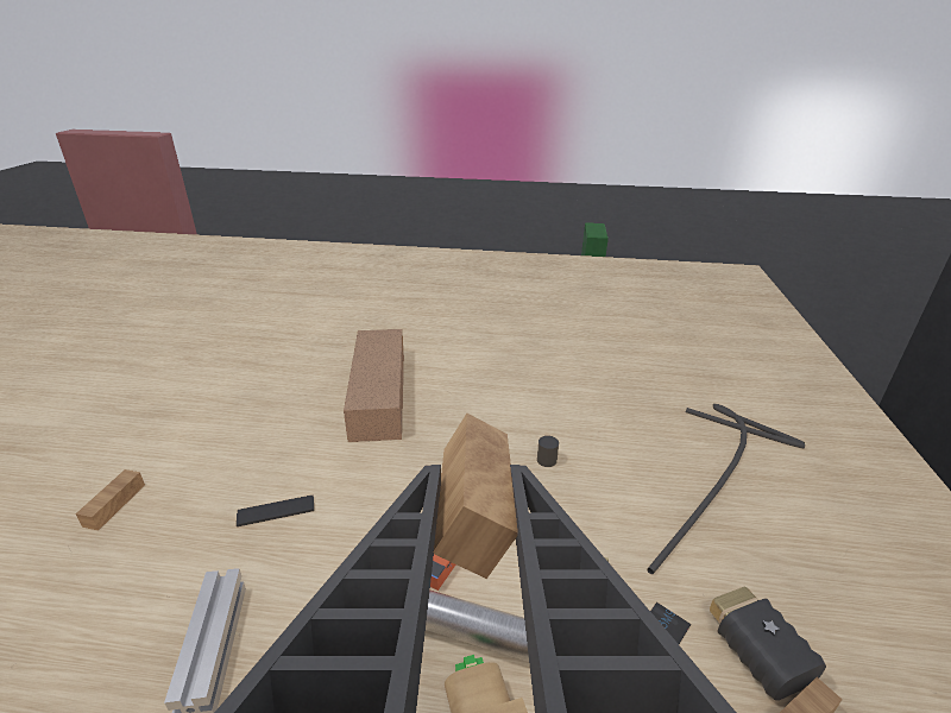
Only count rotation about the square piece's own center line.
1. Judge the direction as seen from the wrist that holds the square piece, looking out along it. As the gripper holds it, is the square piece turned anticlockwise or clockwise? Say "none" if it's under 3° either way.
clockwise
